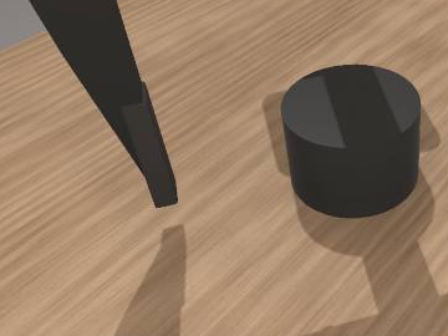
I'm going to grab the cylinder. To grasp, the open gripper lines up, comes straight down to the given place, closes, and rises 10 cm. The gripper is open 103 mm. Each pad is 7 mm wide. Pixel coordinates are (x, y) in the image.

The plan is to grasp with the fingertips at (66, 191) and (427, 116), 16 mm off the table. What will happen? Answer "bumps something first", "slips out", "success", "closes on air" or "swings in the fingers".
success
